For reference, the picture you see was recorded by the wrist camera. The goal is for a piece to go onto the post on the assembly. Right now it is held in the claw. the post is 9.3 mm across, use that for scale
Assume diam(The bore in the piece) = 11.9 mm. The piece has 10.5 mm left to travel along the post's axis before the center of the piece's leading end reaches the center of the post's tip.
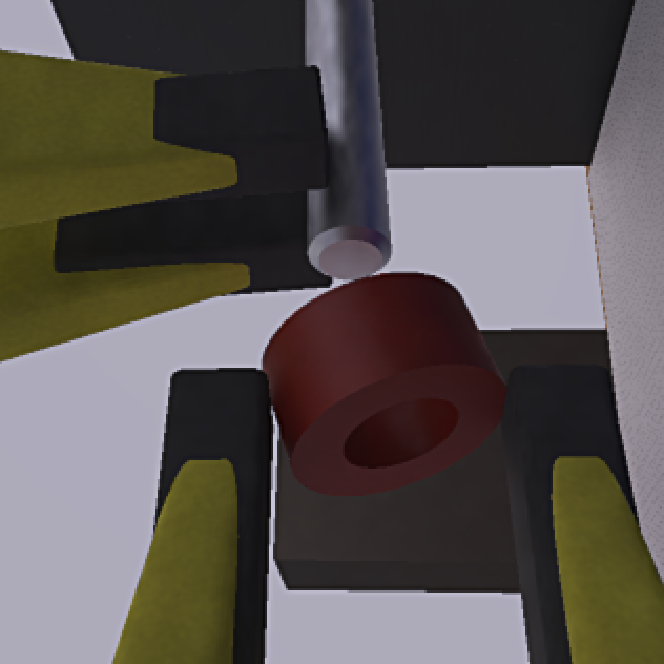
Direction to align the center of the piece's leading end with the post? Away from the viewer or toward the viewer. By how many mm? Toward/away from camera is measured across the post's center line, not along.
0 mm
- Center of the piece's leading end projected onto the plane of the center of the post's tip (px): (359,262)
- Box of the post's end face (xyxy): [318, 239, 382, 280]
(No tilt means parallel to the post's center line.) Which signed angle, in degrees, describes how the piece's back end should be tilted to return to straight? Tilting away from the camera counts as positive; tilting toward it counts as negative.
-2°
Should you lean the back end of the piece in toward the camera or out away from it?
toward
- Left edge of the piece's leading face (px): (260,370)
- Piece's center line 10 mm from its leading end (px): (396,422)
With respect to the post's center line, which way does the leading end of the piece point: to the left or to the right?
Left
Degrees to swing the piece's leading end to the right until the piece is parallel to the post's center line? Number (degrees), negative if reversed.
16
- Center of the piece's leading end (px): (364,340)
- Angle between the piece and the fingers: 17 degrees
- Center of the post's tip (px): (350,260)
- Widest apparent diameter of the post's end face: 64 px
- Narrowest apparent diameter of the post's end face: 41 px
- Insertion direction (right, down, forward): [-0.01, -0.73, 0.69]
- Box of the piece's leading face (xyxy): [260, 269, 464, 403]
